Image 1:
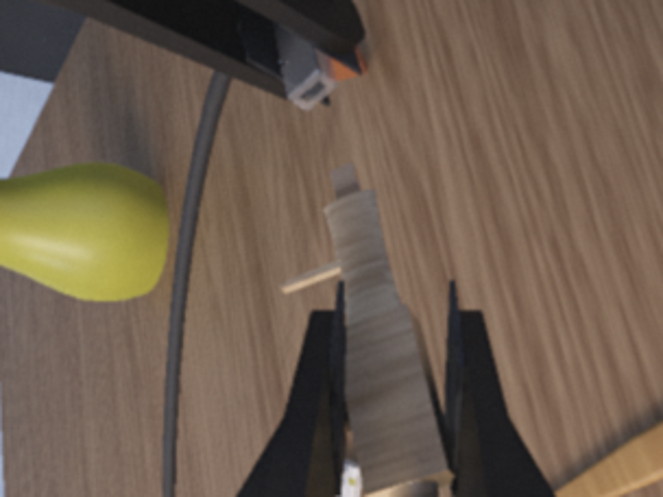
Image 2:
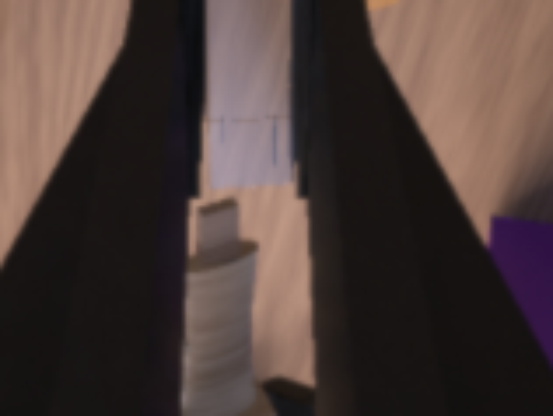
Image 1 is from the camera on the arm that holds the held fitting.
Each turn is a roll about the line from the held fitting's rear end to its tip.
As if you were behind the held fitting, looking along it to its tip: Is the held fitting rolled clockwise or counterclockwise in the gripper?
counterclockwise
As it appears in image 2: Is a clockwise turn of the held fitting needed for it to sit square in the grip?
no
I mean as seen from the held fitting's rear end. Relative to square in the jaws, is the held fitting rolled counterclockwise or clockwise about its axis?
counterclockwise
